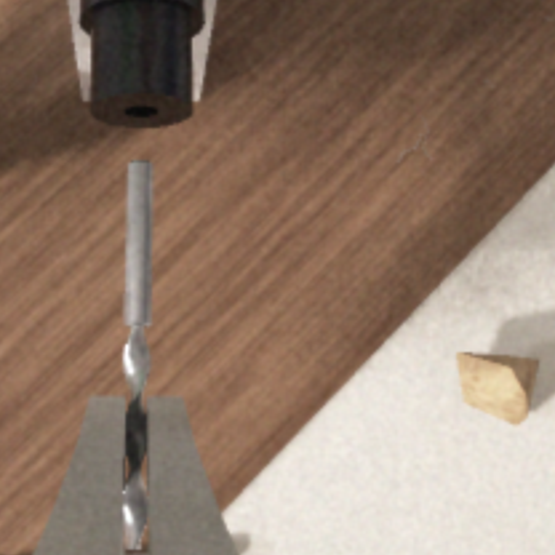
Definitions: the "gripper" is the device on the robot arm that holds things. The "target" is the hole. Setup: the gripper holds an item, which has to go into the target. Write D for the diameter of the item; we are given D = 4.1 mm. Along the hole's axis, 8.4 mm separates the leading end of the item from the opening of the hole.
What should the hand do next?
It's lined up and straight, so guide it straight in.
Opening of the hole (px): (141, 111)
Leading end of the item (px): (140, 162)
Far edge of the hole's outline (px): (141, 117)
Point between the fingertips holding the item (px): (136, 426)
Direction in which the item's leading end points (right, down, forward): [0.02, -0.96, 0.27]
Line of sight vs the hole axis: 70.2°
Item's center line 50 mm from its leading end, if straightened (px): (137, 498)
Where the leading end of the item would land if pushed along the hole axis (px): (141, 112)
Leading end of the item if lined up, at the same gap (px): (140, 162)
